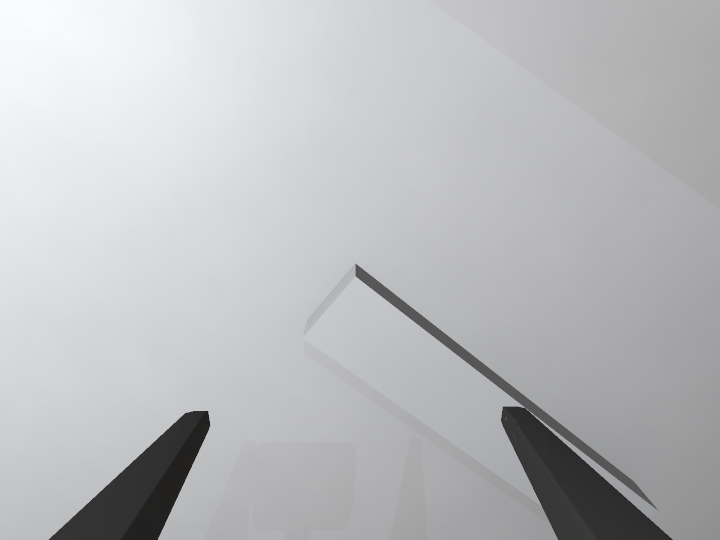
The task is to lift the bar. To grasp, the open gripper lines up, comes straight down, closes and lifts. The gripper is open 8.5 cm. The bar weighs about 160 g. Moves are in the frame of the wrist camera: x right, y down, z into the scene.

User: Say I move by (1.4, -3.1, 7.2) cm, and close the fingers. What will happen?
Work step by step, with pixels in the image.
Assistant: Open fingertips: (299, 294) and (475, 292)
Their height above the table: 1.1 cm
Way in: clear.
The fingers overlap it by 1.0 cm from their tips.
They meet a corner or a slope.
That's too steep for friction to hold.
Answer: It slips out as the fingers close.

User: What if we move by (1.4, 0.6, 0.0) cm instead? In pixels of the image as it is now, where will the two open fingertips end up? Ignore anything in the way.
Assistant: (257, 438) and (549, 434)

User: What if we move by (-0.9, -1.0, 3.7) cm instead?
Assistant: (223, 356) and (442, 353)
